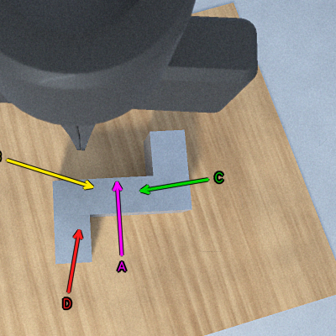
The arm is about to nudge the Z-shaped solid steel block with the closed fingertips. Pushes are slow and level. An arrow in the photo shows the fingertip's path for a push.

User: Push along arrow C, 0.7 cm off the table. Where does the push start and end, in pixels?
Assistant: From [207, 179] to [141, 190]

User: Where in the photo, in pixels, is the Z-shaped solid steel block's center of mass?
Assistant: [119, 197]

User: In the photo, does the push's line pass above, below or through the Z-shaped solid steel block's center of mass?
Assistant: Through it

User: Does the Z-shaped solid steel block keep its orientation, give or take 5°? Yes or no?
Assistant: Yes
